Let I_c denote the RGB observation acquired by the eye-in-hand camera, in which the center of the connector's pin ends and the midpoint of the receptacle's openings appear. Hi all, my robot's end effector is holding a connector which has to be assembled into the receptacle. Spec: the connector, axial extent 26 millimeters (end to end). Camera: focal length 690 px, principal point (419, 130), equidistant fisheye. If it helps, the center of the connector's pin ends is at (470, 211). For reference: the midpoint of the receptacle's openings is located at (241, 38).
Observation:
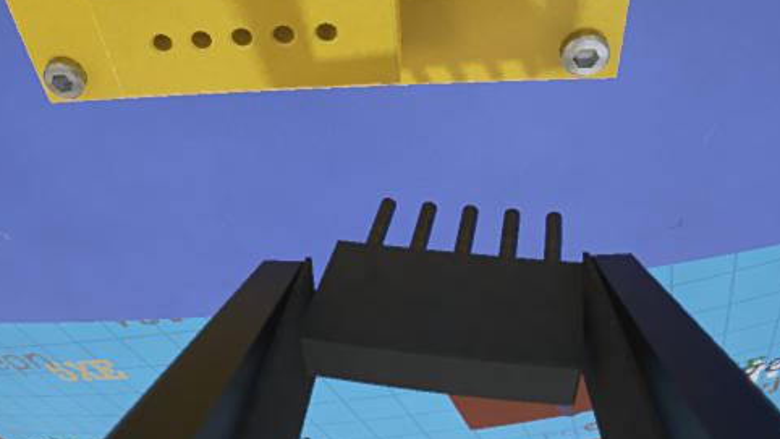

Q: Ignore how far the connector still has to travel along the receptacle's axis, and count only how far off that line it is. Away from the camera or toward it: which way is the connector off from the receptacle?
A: away

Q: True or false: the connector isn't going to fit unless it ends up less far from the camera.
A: True

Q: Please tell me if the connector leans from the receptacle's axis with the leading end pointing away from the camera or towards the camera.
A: Away

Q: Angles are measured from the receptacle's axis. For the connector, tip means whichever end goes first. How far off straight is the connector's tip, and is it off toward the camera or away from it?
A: 12°, away from the camera

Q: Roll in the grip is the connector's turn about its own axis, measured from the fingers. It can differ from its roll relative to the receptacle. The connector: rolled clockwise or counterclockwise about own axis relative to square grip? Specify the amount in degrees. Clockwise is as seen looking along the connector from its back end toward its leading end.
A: 1 degree clockwise

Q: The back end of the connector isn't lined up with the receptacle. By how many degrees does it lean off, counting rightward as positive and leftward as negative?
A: -12°

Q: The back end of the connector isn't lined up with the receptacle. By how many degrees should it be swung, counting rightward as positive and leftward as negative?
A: +12°

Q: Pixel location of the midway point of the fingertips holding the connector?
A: (448, 307)

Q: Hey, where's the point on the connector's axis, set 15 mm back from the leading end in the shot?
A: (453, 295)

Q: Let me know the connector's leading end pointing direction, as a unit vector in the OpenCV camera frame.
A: [0.18, -0.49, 0.85]

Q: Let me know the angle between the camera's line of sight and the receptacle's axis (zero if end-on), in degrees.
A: 38

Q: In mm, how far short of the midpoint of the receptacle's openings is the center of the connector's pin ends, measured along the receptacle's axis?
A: 11 mm

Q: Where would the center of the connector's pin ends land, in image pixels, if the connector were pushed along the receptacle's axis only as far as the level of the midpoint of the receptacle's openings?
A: (465, 148)

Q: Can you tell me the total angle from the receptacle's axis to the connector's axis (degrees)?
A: 17
